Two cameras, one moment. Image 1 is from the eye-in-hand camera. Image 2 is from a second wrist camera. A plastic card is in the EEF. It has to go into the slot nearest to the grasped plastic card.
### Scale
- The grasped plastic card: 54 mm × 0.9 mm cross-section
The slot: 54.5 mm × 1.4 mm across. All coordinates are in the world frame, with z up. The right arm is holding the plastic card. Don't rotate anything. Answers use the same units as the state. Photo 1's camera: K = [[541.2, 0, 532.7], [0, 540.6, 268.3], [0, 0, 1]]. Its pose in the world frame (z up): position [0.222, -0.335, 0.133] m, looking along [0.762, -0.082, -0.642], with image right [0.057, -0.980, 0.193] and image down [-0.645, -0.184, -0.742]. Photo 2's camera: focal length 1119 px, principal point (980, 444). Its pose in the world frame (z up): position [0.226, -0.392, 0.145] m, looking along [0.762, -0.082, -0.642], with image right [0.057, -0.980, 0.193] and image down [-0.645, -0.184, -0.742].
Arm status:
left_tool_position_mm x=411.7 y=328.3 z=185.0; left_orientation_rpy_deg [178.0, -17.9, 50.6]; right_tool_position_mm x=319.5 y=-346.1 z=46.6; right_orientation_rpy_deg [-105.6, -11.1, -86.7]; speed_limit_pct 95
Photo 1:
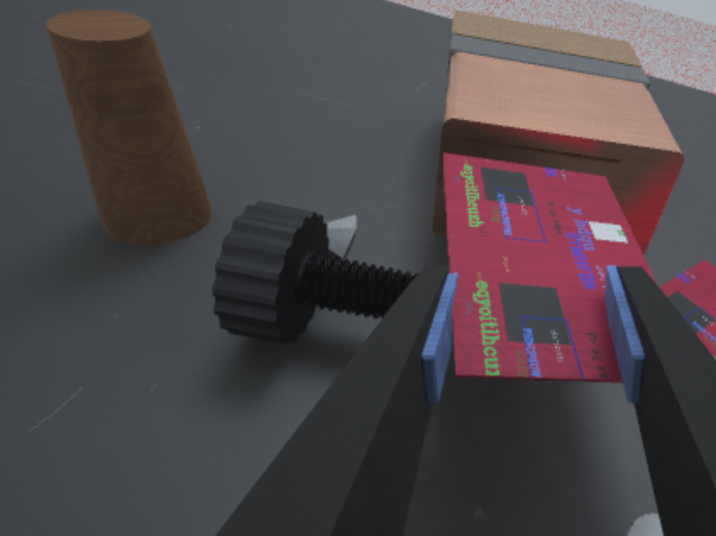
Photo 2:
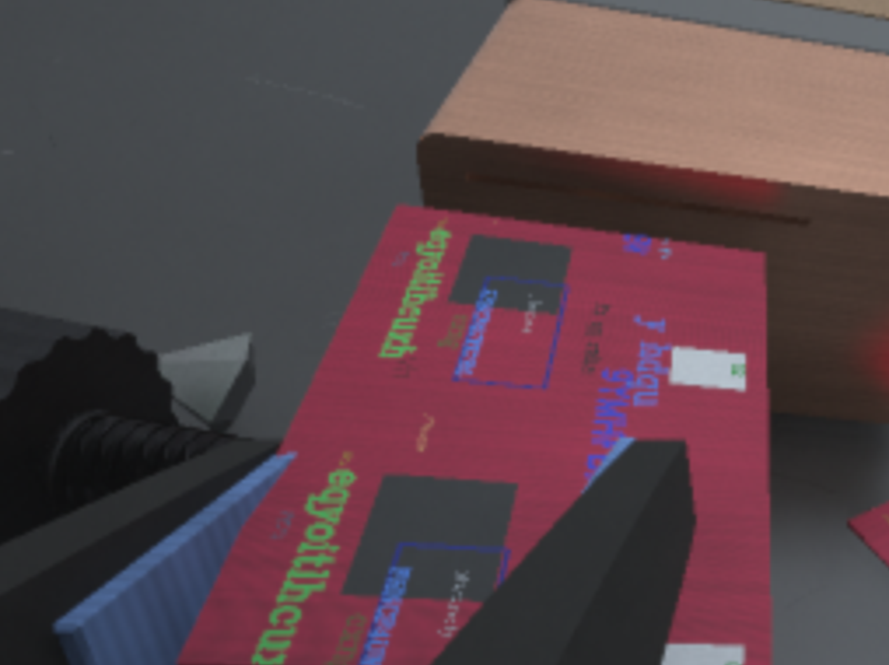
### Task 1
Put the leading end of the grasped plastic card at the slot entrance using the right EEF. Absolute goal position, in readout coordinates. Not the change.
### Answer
x=331.4 y=-350.9 z=46.8
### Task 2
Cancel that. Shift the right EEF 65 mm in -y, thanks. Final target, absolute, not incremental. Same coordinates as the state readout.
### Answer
x=319.5 y=-411.1 z=46.6
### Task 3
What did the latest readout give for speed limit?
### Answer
95%
